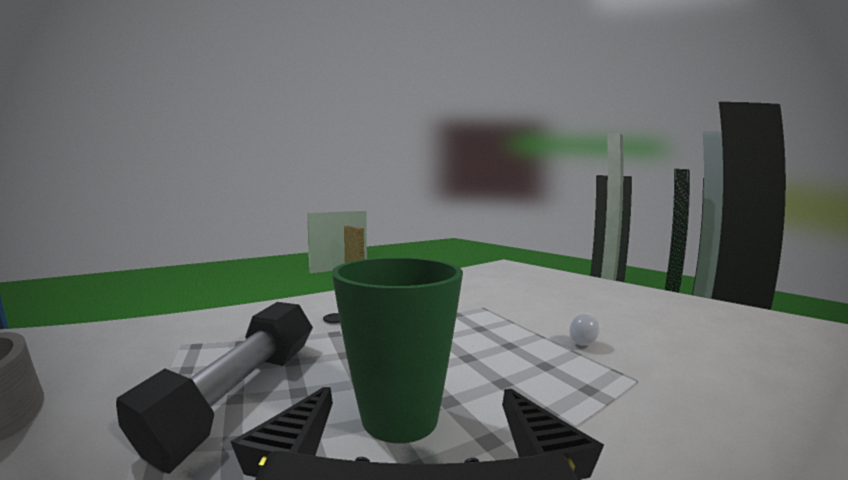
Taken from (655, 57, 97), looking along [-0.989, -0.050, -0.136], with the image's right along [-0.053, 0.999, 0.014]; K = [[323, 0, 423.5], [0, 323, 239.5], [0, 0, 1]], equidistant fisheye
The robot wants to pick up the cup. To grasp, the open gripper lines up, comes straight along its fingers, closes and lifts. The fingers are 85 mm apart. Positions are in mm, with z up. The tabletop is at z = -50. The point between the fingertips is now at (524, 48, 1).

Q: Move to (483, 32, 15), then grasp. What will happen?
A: It's held firmly, and lifts cleanly.
